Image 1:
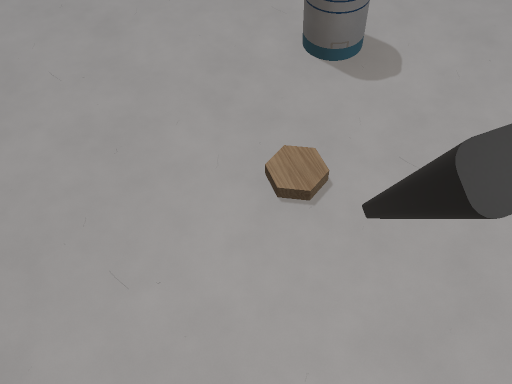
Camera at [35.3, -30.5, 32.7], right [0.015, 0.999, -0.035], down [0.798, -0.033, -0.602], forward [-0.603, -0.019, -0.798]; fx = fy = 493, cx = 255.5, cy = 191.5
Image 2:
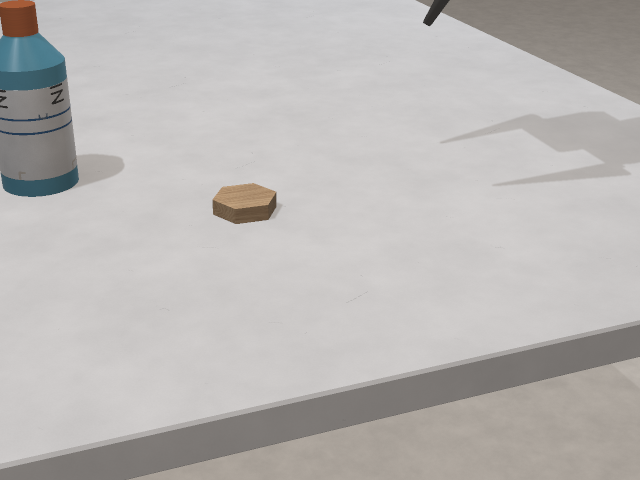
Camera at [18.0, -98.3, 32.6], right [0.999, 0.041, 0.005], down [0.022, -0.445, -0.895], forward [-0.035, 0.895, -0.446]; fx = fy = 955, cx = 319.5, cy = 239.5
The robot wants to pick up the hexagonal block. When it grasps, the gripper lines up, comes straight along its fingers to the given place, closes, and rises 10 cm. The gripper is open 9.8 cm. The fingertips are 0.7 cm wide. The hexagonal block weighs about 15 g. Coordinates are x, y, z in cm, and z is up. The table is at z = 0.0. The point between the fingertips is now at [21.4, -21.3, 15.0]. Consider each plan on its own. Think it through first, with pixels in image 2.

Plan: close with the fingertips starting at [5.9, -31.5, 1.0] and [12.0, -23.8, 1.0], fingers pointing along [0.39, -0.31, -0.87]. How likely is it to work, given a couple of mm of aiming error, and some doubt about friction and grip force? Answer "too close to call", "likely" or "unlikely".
Open fingertips: [197, 218] and [283, 181]
Their height above the table: 1.0 cm
Way in: clear.
The fingers overlap it by 0.6 cm from their tips.
Width at the pads: 4.5 cm
Once gripped, the pads press on it head-on.
Weight: about 15 g
Center of mass: [244, 203]
The pads can hold that.
Answer: likely

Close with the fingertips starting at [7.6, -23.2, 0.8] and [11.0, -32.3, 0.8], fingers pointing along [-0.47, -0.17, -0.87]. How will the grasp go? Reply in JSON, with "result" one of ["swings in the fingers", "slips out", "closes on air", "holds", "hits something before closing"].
Open fingertips: [232, 178] and [261, 225]
Their height above the table: 0.8 cm
Way in: clear.
The fingers overlap it by 0.8 cm from their tips.
Width at the pads: 4.5 cm
Once gripped, the pads press on it head-on.
Weight: about 15 g
Center of mass: [244, 203]
The pads can hold that.
Answer: {"result": "holds"}

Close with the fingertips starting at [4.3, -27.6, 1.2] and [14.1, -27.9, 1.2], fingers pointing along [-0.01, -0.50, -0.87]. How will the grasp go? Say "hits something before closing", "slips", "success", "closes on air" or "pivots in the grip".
Open fingertips: [185, 194] and [305, 198]
Their height above the table: 1.2 cm
Way in: clear.
The fingers overlap it by 0.3 cm from their tips.
Width at the pads: 4.6 cm
Once gripped, the pads press on it about 10° from head-on.
Weight: about 15 g
Center of mass: [244, 203]
The pads can hold that.
Answer: success

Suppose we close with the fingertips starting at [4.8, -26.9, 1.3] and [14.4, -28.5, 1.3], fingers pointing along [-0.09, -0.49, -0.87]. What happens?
Open fingertips: [192, 190] and [309, 201]
Their height above the table: 1.3 cm
Way in: clear.
The fingers overlap it by 0.2 cm from their tips.
Width at the pads: 4.6 cm
Once gripped, the pads press on it head-on.
Weight: about 15 g
Center of mass: [244, 203]
The pads can hold that.
Answer: It's held firmly, and lifts cleanly.

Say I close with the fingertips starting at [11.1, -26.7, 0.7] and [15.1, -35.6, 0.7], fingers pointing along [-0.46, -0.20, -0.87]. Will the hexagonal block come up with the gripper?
Open fingertips: [270, 197] and [313, 247]
Their height above the table: 0.7 cm
Way in: a finger hits the hexagonal block at [272, 190].
Answer: No.
